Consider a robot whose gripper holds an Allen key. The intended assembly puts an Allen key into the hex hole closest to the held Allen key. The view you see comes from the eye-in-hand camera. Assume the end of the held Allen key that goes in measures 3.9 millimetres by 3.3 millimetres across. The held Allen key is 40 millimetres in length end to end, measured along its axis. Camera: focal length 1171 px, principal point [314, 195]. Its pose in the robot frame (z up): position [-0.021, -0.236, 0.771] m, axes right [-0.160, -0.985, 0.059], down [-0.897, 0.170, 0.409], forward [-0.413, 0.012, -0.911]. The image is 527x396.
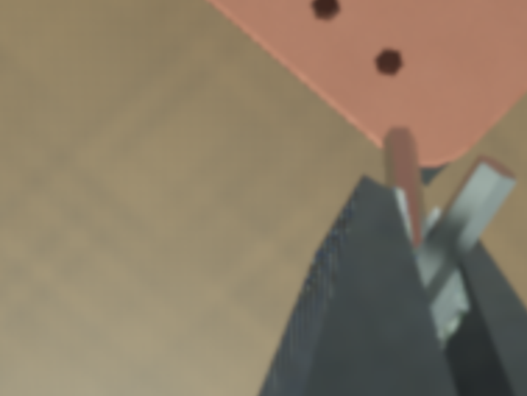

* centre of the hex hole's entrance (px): [388, 62]
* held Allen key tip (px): [398, 139]
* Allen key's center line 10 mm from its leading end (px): [402, 171]
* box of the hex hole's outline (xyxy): [374, 48, 403, 76]
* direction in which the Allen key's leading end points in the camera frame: [0.03, -0.39, 0.92]
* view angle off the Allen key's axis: 20.3°
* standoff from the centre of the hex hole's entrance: 3.11 cm
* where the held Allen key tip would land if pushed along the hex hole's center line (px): [383, 68]
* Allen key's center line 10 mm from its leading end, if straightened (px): [405, 168]
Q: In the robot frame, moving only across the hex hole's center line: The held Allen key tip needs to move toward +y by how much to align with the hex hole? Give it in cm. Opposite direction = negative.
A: -0.09
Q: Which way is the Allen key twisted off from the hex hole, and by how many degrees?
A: Counterclockwise, 12.3°
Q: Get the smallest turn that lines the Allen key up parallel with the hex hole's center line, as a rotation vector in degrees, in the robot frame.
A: [2, 1, 0]
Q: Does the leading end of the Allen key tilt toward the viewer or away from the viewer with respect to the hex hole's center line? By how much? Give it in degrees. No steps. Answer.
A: 1.3° toward
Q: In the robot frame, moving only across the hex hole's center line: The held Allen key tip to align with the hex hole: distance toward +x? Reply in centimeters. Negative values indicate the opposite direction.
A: +0.08
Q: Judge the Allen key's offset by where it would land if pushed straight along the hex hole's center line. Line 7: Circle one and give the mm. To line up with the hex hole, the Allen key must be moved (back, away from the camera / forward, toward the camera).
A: Forward, toward the camera, 0.7 mm
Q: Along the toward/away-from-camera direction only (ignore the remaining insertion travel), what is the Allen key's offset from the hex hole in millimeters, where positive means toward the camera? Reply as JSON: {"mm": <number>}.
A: {"mm": -0.7}
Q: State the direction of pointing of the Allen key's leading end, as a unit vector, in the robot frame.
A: [-0.03, -0.09, -1.00]
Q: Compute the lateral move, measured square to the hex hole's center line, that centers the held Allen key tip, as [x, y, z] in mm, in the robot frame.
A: [0.8, -0.9, 0.0]
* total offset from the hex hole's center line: 0.12 cm
